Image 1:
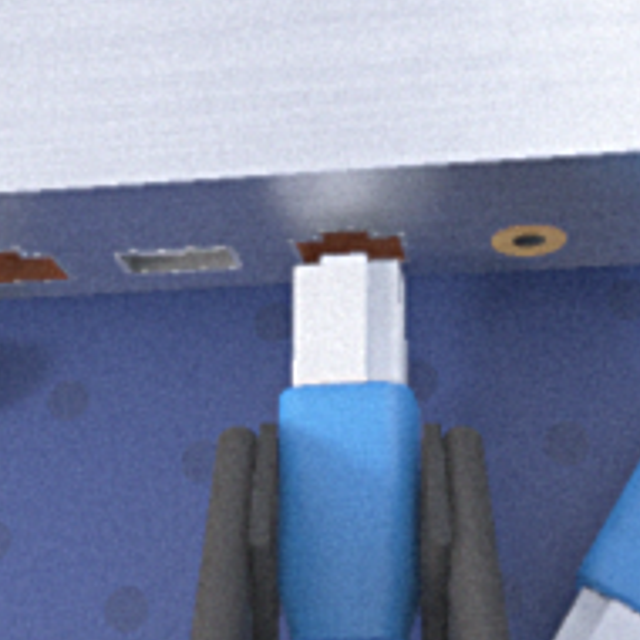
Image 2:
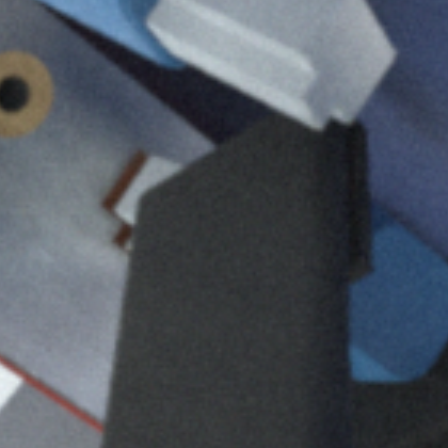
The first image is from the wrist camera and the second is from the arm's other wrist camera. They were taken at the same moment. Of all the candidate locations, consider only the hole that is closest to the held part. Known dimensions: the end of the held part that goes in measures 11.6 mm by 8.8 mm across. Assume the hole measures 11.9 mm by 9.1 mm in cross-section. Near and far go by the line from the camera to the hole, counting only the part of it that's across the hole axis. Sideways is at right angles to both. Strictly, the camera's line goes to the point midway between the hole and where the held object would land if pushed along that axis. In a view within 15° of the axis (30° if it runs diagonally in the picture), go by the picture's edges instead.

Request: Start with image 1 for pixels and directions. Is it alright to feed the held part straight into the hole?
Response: Yes. It's lined up and straight, so guide it straight in.
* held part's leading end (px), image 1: [350, 273]
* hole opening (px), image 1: [351, 250]
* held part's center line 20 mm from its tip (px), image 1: [350, 442]
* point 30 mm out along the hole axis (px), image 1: [351, 507]
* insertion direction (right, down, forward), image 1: [0.00, -0.93, 0.37]
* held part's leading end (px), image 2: [173, 214]
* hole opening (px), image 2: [160, 208]
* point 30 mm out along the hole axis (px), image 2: [309, 267]
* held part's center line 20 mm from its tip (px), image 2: [269, 252]
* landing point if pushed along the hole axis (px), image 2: [161, 209]
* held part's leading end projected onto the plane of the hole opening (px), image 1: [350, 250]
